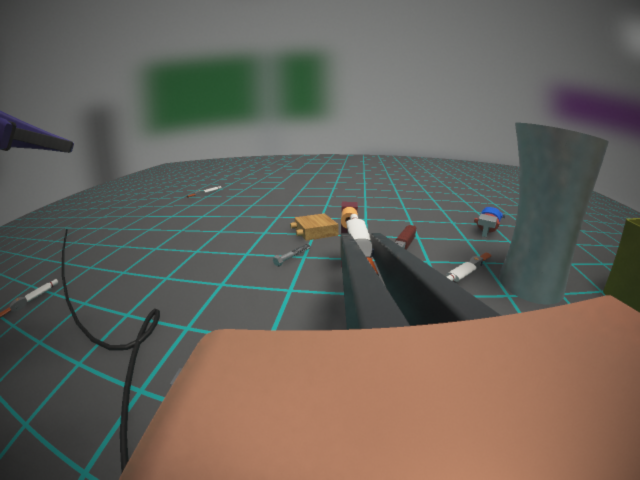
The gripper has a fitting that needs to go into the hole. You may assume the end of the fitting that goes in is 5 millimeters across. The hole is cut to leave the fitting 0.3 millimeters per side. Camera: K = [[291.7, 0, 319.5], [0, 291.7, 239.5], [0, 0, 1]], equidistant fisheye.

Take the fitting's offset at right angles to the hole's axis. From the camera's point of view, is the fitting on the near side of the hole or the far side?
The near side.

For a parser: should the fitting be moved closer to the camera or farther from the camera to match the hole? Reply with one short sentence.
It should be moved farther from the camera.

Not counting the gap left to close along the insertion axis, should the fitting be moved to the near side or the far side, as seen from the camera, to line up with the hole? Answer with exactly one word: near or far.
far

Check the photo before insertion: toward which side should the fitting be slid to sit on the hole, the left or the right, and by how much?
The left, 3.1 mm

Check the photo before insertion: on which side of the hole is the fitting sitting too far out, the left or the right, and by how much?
The right, 3.1 mm

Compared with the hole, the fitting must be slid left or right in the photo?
Left

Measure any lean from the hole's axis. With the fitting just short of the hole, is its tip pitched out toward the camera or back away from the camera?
Out toward the camera

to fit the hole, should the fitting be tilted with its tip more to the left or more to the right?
right

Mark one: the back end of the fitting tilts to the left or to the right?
right

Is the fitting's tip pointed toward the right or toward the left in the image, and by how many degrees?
Toward the left, 6°
